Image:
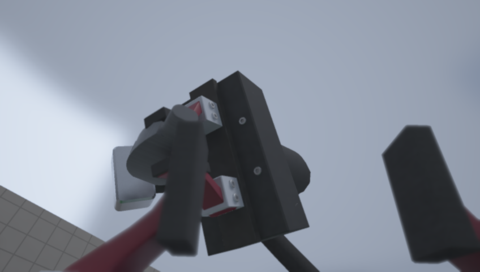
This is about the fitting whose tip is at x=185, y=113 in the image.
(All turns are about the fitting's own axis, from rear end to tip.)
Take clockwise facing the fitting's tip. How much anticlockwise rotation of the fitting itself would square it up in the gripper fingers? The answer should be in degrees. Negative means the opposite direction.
28.6
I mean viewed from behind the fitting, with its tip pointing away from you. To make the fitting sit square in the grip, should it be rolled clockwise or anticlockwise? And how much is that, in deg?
28.6 degrees clockwise
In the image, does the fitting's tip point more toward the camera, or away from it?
Toward
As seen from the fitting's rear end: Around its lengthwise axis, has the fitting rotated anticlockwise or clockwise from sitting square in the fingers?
Anticlockwise
